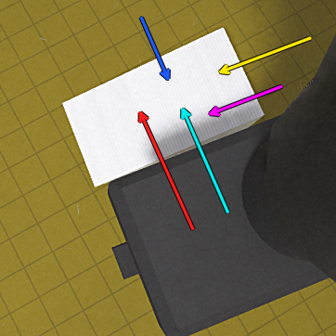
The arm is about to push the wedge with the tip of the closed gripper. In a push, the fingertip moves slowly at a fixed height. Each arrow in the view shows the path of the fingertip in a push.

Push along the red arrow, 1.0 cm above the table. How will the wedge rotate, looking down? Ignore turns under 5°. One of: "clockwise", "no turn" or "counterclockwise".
clockwise
